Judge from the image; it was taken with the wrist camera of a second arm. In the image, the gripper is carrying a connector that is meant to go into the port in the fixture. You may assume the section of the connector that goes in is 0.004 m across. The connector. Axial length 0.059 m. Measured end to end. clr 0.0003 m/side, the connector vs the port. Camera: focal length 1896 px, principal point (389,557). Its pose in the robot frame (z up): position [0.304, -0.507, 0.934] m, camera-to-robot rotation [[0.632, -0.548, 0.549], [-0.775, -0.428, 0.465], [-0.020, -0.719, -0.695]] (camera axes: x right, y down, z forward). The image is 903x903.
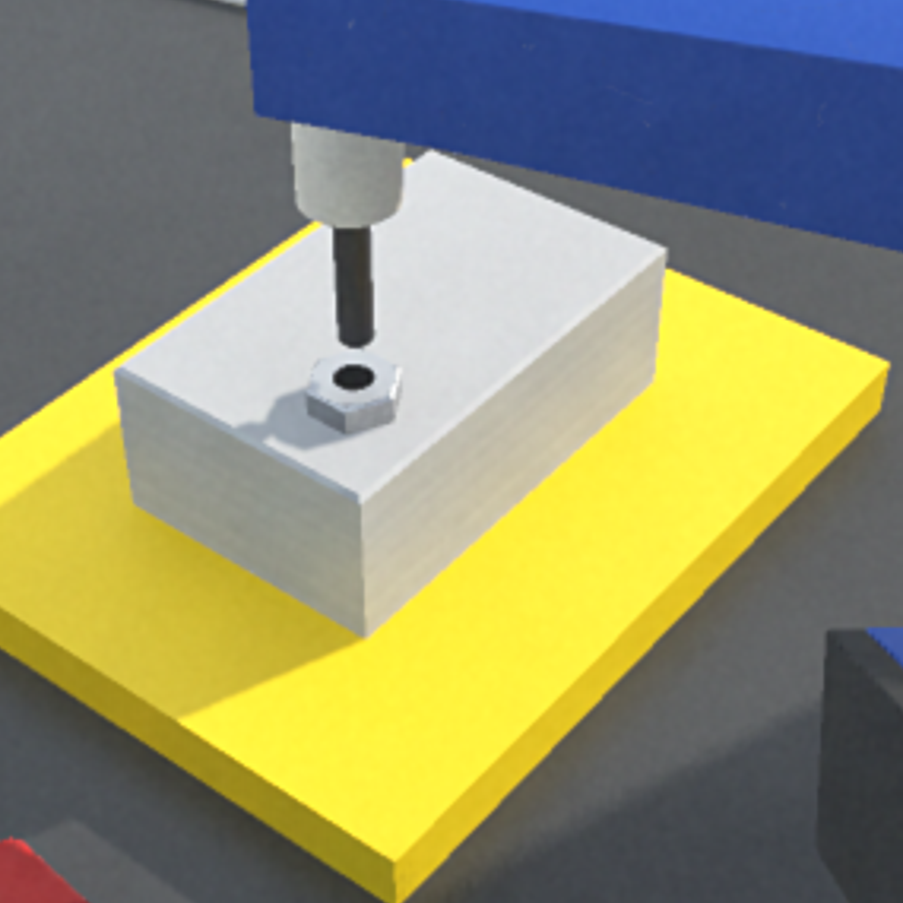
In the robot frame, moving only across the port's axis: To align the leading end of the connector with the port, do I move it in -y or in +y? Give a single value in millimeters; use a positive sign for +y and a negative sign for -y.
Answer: -0.6
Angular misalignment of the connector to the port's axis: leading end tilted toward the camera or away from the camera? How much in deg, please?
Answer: 0 degrees
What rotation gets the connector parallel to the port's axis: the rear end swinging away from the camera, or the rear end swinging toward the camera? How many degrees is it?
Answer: 0 degrees
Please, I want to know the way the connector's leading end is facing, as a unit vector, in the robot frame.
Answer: [0.00, 0.00, -1.00]
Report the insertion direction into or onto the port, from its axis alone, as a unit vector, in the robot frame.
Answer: [0.00, 0.00, -1.00]
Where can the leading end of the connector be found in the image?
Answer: (356,341)
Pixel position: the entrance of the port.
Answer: (353,377)
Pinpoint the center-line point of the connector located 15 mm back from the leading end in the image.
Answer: (351,222)
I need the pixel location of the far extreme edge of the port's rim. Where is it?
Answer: (353,364)
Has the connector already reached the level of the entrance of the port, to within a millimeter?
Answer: No
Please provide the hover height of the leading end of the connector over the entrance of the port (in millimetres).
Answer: 3.8
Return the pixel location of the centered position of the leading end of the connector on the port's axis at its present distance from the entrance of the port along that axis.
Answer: (352,349)
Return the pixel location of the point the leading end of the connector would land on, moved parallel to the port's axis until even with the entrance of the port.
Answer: (357,369)
